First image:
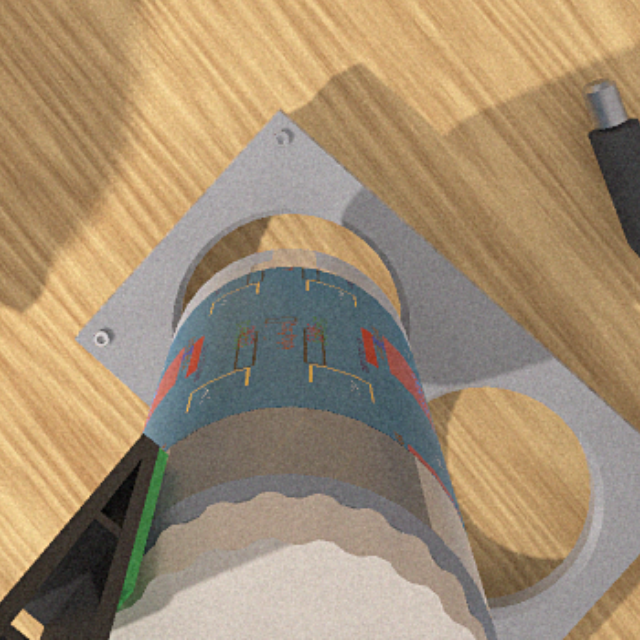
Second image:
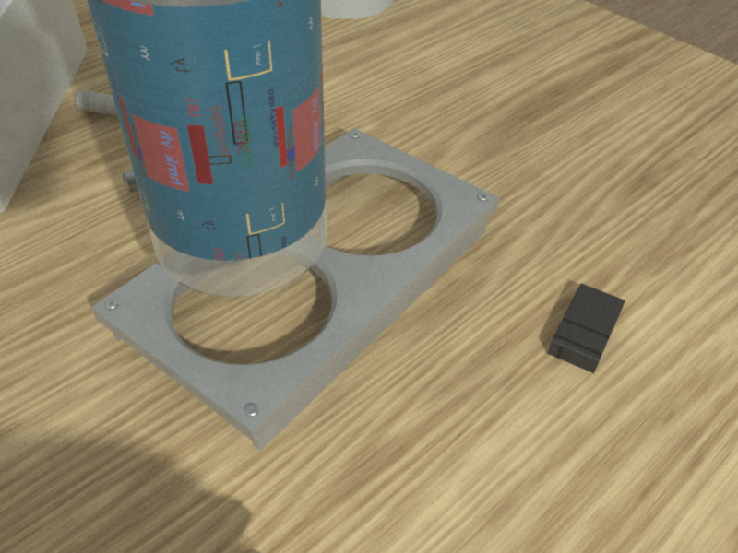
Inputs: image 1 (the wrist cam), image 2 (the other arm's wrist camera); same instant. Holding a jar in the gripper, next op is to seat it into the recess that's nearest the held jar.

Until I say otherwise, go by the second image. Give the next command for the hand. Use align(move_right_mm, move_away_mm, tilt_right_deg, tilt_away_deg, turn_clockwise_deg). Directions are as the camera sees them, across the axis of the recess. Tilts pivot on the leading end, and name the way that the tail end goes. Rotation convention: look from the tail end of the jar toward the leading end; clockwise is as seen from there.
align(0.4, 0.0, 0, 0, 0)
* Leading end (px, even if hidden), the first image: [290, 366]
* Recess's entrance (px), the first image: [291, 327]
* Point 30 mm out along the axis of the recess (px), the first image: [290, 366]
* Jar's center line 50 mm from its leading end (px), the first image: [289, 455]
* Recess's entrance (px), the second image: [251, 296]
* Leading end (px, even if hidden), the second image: [242, 238]
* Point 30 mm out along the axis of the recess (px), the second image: [243, 239]
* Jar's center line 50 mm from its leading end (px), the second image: [225, 118]
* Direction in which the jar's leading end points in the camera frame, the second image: [-0.03, 0.70, 0.72]
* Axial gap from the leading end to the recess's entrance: 30.7 mm
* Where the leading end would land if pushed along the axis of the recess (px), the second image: [250, 296]
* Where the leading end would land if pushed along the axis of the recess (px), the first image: [290, 325]
